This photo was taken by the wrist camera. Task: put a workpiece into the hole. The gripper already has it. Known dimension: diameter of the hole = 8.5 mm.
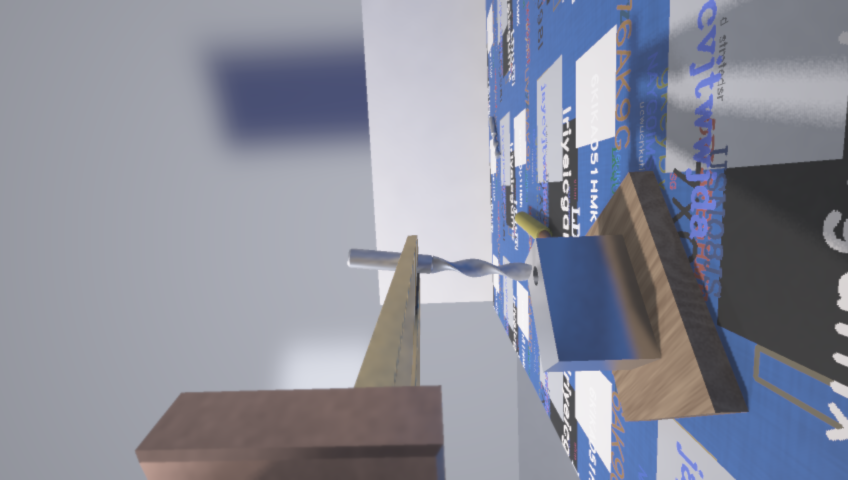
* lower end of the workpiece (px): (529, 272)
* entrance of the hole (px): (535, 275)
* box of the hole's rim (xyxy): [533, 266, 538, 285]
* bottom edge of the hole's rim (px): (536, 285)
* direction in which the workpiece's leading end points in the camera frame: [0.99, 0.09, 0.11]
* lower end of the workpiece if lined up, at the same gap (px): (530, 276)

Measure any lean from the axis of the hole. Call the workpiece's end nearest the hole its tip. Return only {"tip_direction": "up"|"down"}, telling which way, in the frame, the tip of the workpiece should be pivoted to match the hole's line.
{"tip_direction": "up"}

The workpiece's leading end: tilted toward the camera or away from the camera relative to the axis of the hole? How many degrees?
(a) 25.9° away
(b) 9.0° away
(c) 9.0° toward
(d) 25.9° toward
b

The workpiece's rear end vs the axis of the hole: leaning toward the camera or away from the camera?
toward

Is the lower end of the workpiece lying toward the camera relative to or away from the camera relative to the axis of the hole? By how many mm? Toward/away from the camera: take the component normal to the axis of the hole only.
away, 2.6 mm
